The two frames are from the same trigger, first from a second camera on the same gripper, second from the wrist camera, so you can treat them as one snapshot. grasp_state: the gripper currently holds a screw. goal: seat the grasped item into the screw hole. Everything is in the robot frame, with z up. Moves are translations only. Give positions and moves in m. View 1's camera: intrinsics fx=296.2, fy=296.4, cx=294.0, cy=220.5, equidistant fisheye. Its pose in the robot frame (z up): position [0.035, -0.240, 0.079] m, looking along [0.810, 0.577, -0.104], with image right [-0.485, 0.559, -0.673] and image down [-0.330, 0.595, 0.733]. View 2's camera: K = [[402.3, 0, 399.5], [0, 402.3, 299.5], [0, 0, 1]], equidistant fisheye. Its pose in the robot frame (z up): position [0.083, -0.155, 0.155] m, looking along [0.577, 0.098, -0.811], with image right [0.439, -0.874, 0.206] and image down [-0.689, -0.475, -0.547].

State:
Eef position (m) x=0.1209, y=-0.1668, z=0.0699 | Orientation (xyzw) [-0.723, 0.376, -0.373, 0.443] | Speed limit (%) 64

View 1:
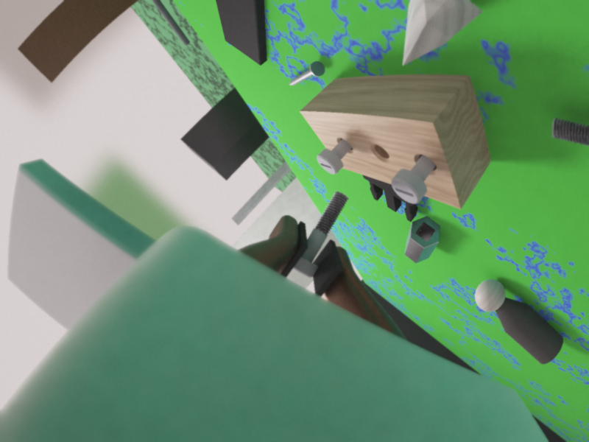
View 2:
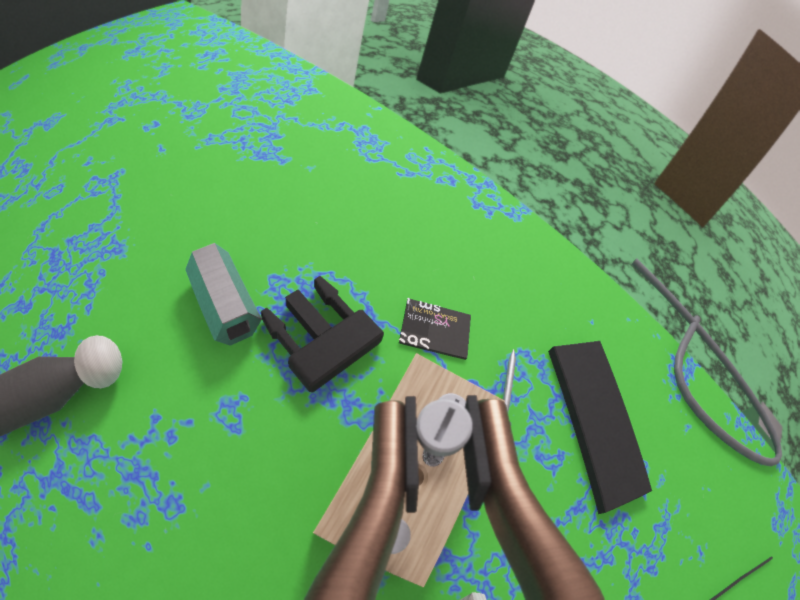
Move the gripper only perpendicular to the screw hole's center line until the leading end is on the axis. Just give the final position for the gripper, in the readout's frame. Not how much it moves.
x=0.1191, y=-0.1678, z=0.0699
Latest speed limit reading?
64%
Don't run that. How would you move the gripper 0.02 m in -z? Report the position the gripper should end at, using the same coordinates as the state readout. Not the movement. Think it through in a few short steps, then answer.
Now at x=0.1209, y=-0.1668, z=0.0699
Move by x=0.0000, y=0.0000, z=-0.0200
x: 0.1209 + 0.0000 = 0.1209
y: -0.1668 + 0.0000 = -0.1668
z: 0.0699 - 0.0200 = 0.0499
Answer: x=0.1209, y=-0.1668, z=0.0499
